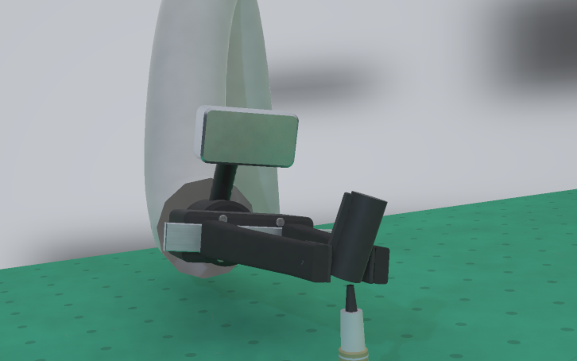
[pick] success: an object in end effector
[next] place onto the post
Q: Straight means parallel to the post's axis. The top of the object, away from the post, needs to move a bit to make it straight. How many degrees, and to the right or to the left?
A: 20° to the left
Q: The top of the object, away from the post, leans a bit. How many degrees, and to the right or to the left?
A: 20° to the right
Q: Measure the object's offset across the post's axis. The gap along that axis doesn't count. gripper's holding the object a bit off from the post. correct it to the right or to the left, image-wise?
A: to the right
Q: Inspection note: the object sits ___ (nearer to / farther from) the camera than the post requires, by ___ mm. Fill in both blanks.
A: Farther from, 2.5 mm
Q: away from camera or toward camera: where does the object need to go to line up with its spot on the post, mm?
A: toward camera, 2.5 mm
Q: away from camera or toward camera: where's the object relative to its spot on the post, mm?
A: away from camera, 2.5 mm
